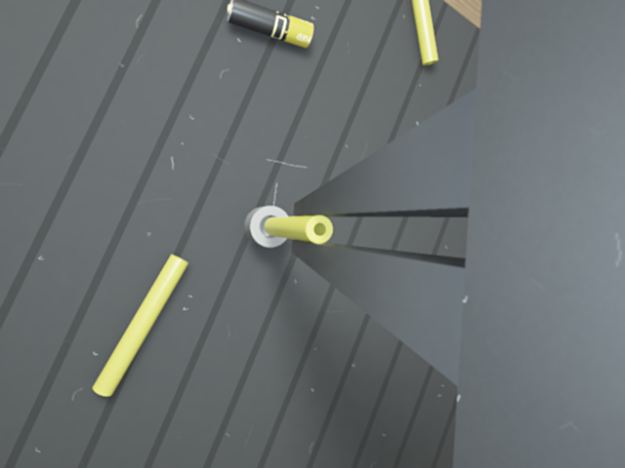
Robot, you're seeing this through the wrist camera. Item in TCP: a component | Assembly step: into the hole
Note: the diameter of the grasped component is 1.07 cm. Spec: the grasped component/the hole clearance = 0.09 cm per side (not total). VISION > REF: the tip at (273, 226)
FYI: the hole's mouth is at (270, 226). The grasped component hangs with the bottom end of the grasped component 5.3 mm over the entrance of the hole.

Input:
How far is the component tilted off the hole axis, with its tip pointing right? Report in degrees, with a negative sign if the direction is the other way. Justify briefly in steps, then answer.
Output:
Tip at (273, 226)
50 mm back along its center line: (296, 228)
If it were straight, that would be at (301, 228)
The difference has a component of 4.6 px left
At about 2.06 px/mm, that's 4.6 / 2.06 = 2.2 mm
Its back end leans asin(2.2 / 50) = 3° that way, so its tip points right
So: 3
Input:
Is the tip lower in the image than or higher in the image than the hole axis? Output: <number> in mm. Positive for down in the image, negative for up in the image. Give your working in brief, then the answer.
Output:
Tip at (273, 226), hole at (270, 226)
Gap along the axis ≈ 5.3 mm
Pushed straight in, it lands at (271, 226)
Its miss has a component of 0.0 px up in the image
Scale that way ≈ 1.69 px/mm
Offset = 0.0 / 1.69 = 0.0 mm
So: 0.0
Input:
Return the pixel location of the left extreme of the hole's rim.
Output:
(260, 226)
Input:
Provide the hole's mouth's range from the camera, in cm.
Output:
23.9 cm
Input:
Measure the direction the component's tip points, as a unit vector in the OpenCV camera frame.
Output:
[-0.31, -0.03, 0.95]
